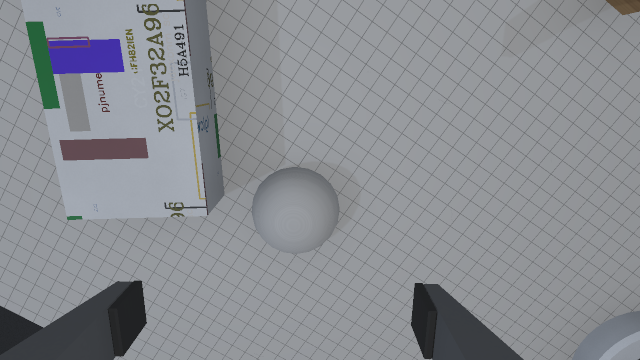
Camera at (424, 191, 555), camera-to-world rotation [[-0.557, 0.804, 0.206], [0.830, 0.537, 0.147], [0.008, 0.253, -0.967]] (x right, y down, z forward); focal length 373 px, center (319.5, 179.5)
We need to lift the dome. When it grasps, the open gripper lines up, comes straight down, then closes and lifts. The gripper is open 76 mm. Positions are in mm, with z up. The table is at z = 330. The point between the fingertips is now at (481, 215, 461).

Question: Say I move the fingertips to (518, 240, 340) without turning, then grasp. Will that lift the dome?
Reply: No.

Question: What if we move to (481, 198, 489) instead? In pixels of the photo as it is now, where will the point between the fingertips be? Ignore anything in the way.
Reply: (192, 339)

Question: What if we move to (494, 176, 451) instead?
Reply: (148, 249)
